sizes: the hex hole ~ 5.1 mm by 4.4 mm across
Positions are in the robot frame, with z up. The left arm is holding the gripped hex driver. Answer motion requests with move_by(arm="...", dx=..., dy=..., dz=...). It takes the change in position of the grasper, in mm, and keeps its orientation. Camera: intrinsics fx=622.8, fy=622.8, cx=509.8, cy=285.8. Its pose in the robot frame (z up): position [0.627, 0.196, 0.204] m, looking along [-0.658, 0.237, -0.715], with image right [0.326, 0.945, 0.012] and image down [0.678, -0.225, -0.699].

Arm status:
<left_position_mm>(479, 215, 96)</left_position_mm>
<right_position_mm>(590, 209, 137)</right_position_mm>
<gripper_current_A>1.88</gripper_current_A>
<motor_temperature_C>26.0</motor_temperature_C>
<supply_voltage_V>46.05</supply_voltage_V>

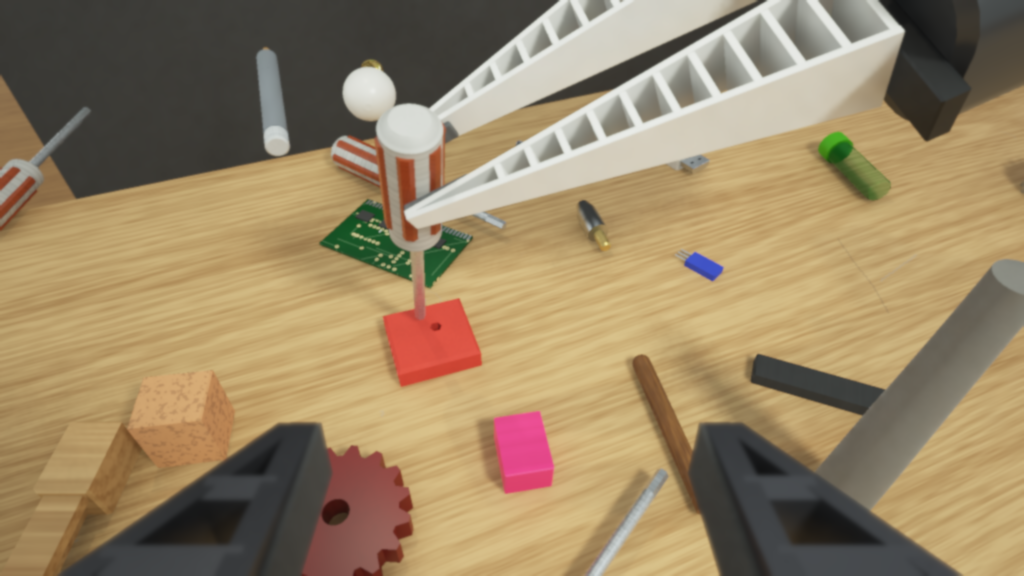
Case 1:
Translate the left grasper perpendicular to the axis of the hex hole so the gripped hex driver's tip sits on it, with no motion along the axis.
move_by(arm="left", dx=5, dy=5, dz=0)
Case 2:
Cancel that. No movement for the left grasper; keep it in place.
move_by(arm="left", dx=0, dy=0, dz=0)
